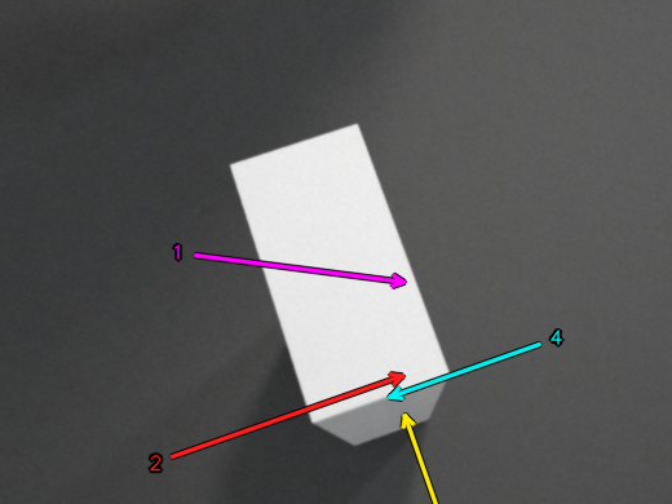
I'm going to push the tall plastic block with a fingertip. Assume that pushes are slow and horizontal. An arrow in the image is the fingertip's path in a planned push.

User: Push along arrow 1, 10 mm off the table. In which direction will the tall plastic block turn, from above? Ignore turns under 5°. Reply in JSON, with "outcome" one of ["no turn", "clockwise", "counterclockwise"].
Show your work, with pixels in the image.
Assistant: The push goes from (195, 255) to (403, 282).
In the image, it goes mostly right.
The center of mass is at (355, 325). Projected to the push's height, it's at (364, 354).
The push's line passes above the center of mass.
Pushing right, above the center of mass, turns it clockwise.
Answer: {"outcome": "clockwise"}
